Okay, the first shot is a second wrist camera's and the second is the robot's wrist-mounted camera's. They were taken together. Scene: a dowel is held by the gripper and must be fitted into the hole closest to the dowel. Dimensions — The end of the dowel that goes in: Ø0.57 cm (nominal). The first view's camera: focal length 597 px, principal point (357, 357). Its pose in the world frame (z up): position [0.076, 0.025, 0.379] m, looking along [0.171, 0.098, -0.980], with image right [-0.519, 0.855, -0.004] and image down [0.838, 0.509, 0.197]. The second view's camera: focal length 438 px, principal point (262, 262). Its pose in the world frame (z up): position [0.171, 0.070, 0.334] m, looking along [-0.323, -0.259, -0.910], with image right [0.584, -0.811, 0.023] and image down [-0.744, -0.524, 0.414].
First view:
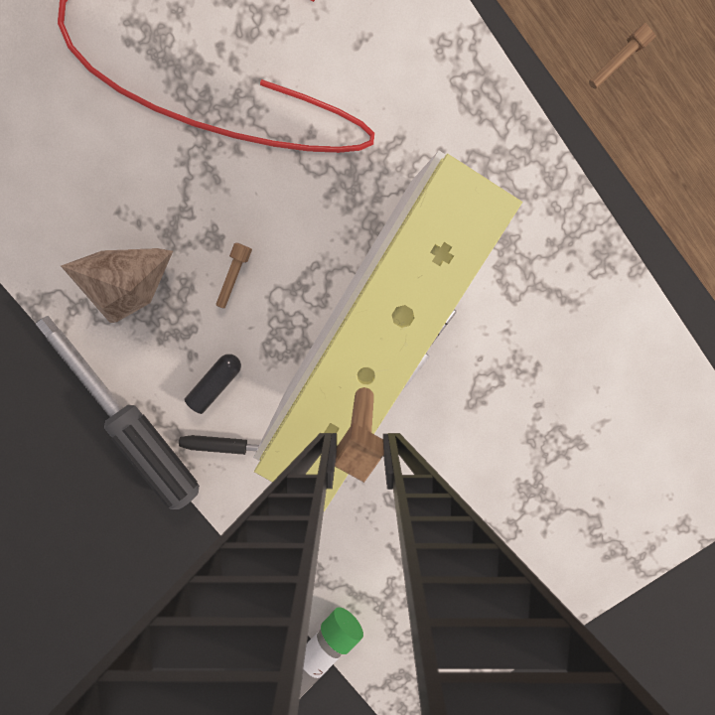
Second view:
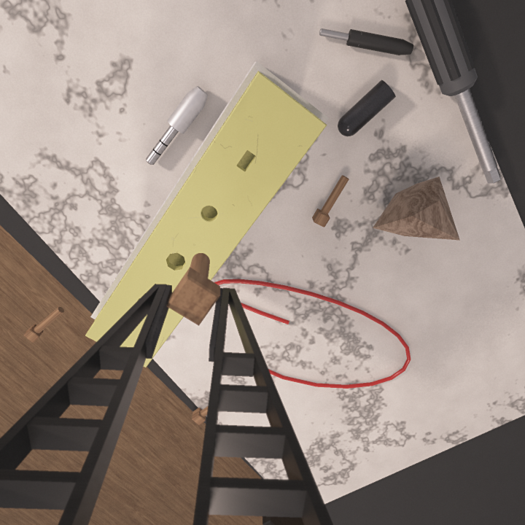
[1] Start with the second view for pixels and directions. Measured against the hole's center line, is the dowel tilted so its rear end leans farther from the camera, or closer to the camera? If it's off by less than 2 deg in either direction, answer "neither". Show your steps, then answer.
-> If it were straight, the dowel would be seen about 25° from end-on
It's seen about 15° from end-on
Its rear end leans 25 - 15 = 10° closer to the camera, so its tip points farther from the camera
Answer: closer
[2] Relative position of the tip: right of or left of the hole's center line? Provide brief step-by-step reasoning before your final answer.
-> Tip at (200, 261), hole at (209, 213)
Gap along the axis ≈ 38.9 mm
Pushed straight in, it lands at (211, 221)
Its miss has a component of 3.6 px right
Scale that way ≈ 2.55 px/mm
Offset = 3.6 / 2.55 = 1.4 mm
Answer: right
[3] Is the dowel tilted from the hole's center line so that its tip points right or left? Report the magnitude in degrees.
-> 1 deg left
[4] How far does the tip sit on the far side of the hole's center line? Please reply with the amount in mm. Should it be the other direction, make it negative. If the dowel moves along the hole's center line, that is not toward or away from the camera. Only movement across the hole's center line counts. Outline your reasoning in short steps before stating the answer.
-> The second view: tip at (200, 261), hole at (209, 213)
The first view: tip at (364, 395), hole at (365, 376)
Let g be the gap along the axis, d the offset away from the second view's camera, and s the offset to the right in the second view
s ≈ 1.4 mm
In the second view it looks 15.2 mm out along the axis: 0.32 g + 0.95 d - 0.01 s = 15.2
In the first view it looks 5.9 mm out along the axis: 0.23 g - 0.94 d - 0.25 s = 5.9
Solving: g = 39.0 mm, d = 2.9 mm
Answer: 2.9
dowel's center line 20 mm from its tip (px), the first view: (361, 427)
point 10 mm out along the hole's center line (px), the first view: (366, 382)
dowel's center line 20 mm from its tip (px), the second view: (197, 280)
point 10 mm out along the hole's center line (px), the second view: (207, 222)
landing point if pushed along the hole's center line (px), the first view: (363, 367)
